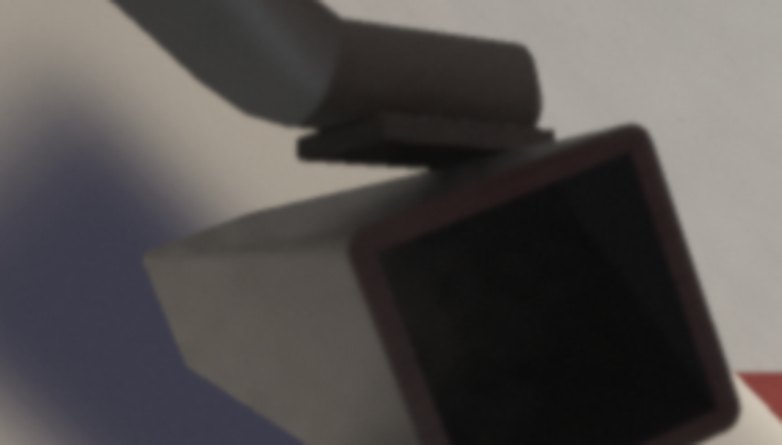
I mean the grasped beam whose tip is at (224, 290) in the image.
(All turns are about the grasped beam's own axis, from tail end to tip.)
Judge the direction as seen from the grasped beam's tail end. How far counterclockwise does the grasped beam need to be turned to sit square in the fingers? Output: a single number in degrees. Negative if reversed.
-21
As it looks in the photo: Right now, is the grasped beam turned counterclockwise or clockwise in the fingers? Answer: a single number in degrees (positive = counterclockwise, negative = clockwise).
21
